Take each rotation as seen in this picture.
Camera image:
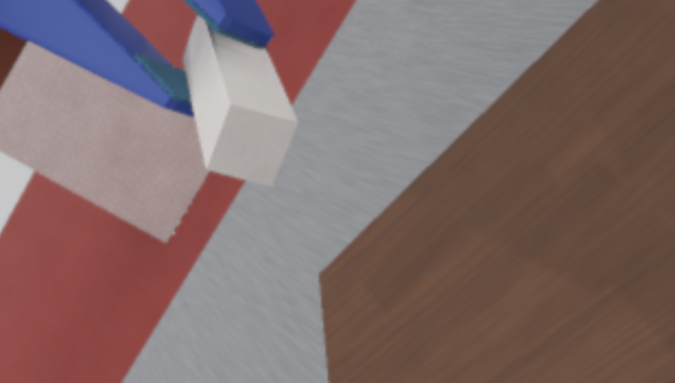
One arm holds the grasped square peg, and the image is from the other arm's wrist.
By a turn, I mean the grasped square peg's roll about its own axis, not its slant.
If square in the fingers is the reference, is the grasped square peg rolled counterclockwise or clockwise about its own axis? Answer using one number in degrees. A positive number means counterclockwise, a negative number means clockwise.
16
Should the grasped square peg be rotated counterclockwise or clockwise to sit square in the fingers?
Clockwise
